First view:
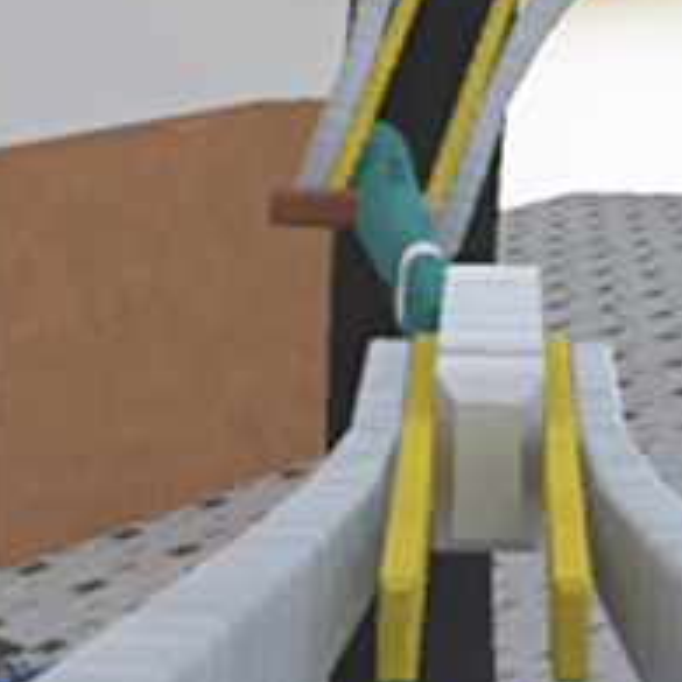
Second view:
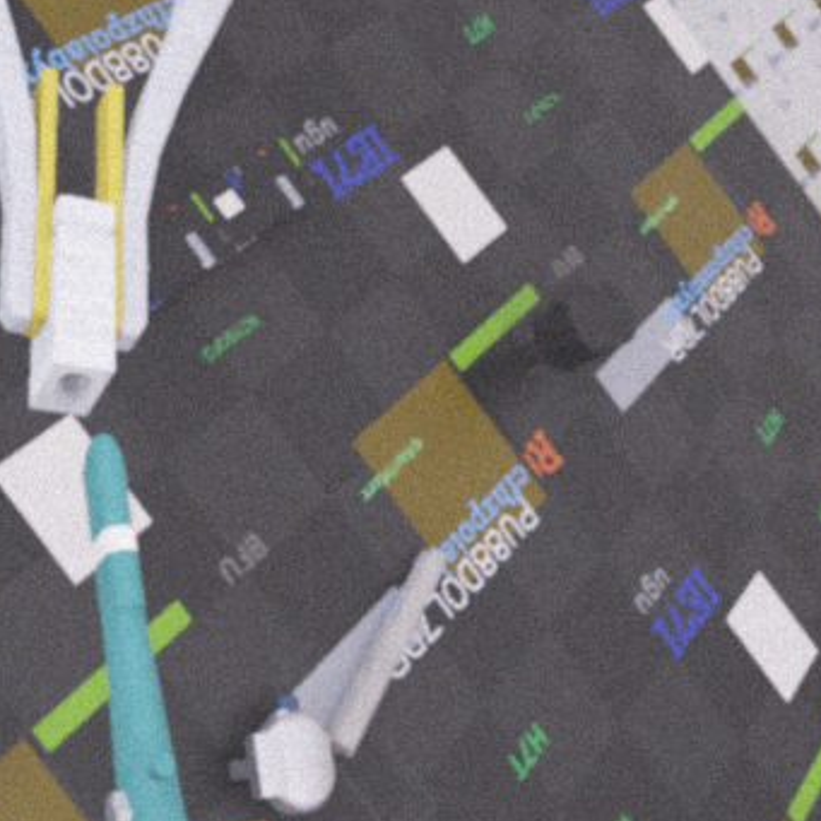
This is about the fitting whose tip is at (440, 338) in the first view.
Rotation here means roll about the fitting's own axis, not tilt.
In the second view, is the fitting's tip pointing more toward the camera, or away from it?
away
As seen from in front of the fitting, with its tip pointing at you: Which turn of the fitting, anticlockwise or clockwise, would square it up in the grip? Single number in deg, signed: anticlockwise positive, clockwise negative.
-16.8
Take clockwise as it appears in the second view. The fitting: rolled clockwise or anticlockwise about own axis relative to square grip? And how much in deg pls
clockwise, 16.8°
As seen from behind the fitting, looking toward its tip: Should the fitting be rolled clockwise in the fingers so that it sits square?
no
